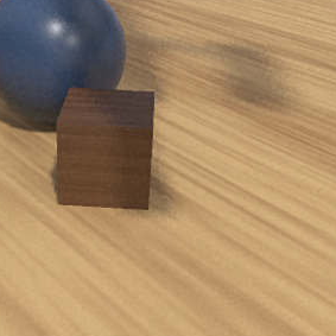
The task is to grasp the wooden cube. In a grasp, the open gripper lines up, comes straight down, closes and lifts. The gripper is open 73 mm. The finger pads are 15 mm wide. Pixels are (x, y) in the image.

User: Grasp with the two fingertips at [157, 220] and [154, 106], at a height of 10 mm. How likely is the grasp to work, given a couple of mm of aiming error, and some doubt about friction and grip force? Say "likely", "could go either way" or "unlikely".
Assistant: likely
